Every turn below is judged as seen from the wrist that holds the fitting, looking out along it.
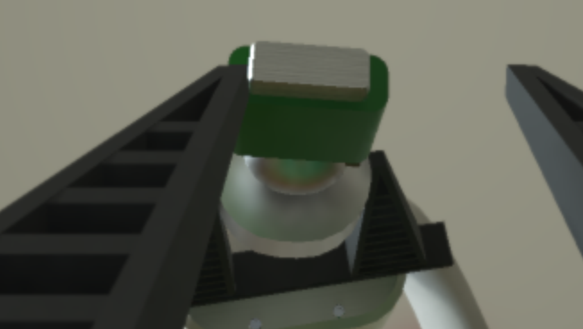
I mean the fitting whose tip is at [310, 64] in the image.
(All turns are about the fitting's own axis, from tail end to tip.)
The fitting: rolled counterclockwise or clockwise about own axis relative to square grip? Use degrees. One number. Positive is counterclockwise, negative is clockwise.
11
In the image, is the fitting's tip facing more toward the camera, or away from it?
Toward
